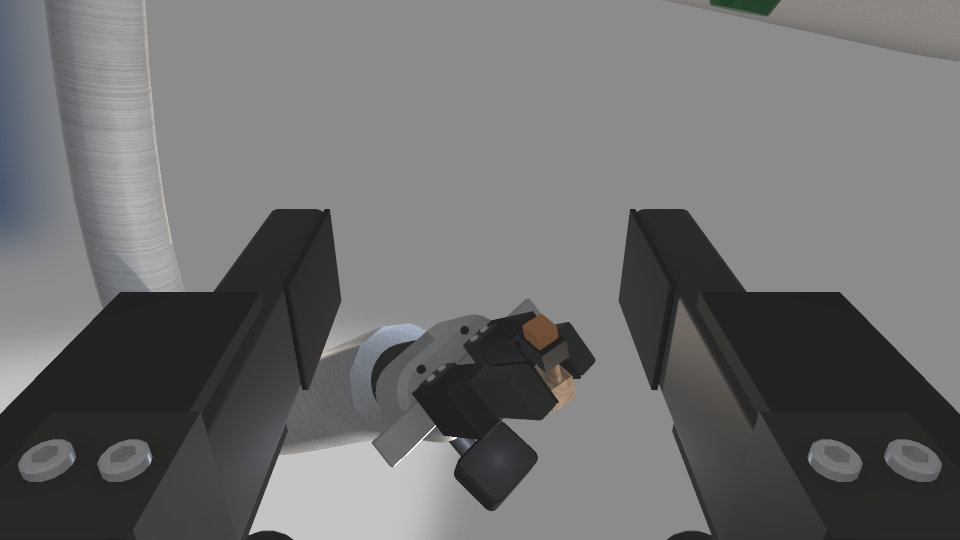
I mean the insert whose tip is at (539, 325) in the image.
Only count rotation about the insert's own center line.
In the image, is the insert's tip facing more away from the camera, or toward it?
toward
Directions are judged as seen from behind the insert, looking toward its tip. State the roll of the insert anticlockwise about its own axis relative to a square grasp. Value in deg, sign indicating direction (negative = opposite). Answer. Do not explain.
14
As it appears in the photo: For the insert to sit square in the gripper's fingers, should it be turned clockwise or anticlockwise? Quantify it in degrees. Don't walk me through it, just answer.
anticlockwise, 14 degrees
